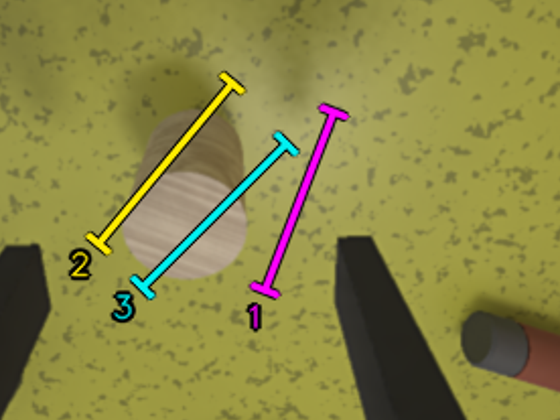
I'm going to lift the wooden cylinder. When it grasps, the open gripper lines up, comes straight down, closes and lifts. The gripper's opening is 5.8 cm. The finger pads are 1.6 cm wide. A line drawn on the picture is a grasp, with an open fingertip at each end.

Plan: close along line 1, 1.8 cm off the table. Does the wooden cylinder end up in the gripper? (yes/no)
no
